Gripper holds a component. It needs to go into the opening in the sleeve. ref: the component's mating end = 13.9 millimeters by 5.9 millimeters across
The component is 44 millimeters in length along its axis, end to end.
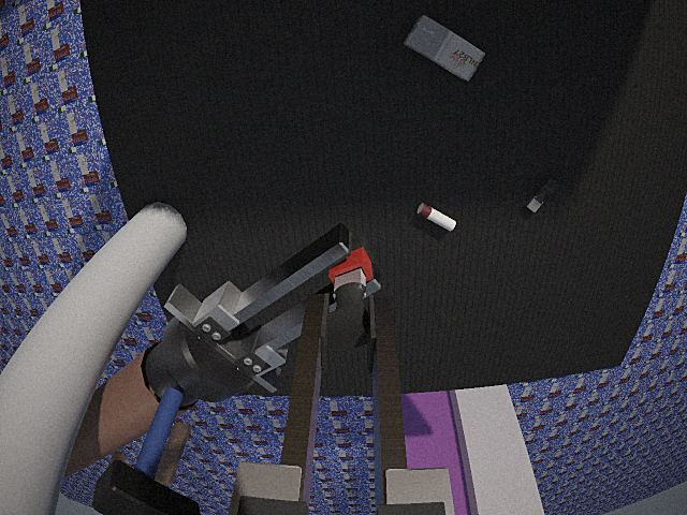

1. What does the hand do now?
It's lined up and straight, so push it straight in.

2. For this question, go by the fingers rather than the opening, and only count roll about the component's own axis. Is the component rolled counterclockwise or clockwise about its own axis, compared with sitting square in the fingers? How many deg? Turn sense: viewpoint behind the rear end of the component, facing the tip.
26.0° counterclockwise

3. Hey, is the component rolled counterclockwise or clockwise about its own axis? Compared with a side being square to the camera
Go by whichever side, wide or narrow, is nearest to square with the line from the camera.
Counterclockwise
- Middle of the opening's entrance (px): [350, 276]
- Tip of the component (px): [350, 277]
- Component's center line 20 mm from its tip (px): [349, 302]
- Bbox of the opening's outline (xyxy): [334, 267, 365, 286]
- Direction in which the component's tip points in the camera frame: [0.04, -0.53, 0.85]

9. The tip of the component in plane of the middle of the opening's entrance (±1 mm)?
Yes
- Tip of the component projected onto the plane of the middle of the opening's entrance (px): [350, 276]
